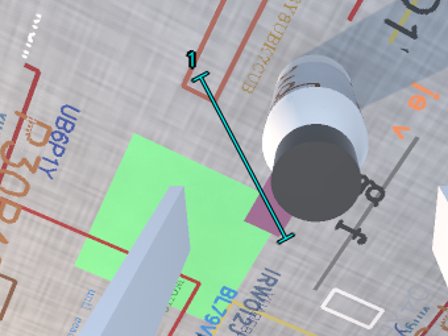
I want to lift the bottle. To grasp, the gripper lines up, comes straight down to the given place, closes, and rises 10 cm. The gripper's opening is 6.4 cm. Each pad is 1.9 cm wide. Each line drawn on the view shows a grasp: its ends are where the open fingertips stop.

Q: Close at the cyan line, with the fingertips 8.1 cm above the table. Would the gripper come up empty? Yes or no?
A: Yes
